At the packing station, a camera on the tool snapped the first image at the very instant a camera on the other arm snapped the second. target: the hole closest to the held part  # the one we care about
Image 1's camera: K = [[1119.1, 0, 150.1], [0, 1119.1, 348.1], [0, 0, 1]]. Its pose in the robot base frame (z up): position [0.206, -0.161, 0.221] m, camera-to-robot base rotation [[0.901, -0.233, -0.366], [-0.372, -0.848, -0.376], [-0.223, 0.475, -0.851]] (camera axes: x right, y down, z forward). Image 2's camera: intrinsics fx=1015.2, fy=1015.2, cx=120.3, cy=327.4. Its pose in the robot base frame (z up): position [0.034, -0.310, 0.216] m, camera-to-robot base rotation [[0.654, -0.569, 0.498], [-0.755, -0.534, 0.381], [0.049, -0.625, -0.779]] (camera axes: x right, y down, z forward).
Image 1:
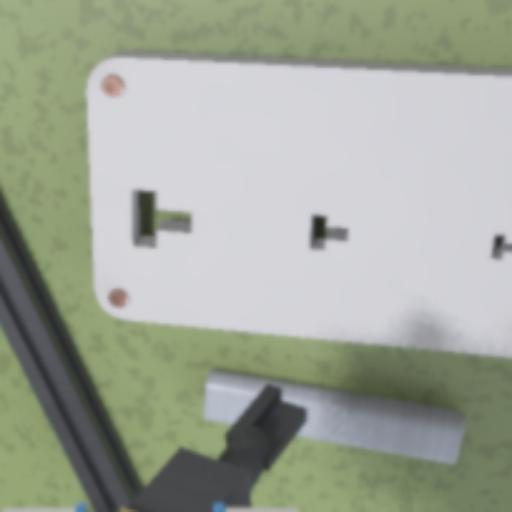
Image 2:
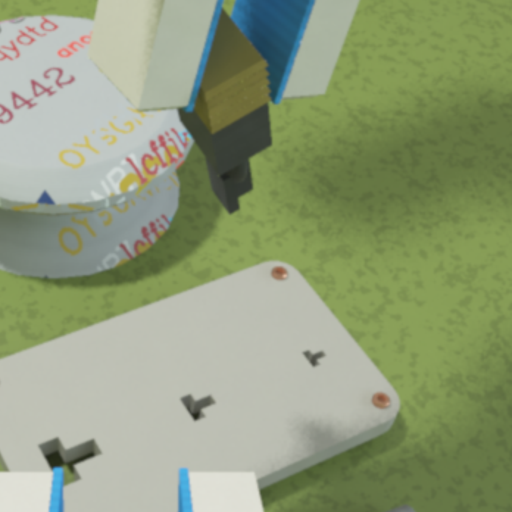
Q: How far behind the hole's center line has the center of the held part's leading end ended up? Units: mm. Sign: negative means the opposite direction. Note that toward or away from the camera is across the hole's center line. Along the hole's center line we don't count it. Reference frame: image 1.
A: -1.4
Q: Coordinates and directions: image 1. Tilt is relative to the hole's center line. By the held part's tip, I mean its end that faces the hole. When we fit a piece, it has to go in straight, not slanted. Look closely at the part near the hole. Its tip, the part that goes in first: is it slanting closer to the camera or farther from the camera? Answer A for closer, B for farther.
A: A
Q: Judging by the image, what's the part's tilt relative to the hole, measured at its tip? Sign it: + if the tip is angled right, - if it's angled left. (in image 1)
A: 18°
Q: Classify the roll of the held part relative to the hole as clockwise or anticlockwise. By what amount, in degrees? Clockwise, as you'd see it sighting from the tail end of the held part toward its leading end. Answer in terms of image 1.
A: 0°
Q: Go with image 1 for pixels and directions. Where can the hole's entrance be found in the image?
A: (329, 233)
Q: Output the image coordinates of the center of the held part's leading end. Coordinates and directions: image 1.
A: (288, 407)
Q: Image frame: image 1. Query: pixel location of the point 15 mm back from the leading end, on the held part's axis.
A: (239, 467)
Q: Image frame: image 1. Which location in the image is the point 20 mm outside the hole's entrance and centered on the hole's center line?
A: (319, 275)
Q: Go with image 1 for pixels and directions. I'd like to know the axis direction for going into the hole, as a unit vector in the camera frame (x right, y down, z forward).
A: [0.22, -0.48, 0.85]
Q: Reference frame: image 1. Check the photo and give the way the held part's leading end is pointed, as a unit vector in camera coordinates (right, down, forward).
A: [0.53, -0.53, 0.66]
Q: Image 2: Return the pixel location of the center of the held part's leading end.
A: (235, 194)
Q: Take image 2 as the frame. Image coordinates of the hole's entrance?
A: (200, 404)
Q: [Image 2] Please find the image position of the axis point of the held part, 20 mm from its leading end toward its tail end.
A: (226, 137)
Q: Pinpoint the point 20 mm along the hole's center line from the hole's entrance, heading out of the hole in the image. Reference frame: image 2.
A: (209, 354)
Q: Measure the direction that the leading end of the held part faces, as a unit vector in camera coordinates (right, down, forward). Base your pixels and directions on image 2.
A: [0.19, 0.38, 0.91]
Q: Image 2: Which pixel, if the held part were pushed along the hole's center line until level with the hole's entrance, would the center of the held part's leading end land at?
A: (197, 399)
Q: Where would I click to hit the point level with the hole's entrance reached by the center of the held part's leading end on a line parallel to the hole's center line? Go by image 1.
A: (329, 227)
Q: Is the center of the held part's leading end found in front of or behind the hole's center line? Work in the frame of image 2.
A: behind
